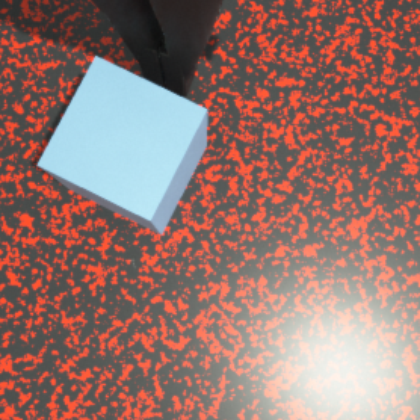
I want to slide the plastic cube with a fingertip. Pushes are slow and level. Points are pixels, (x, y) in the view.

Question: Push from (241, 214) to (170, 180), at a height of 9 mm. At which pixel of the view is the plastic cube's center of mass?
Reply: (131, 154)

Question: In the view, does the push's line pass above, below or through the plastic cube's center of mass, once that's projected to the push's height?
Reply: Through it

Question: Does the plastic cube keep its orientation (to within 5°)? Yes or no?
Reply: Yes
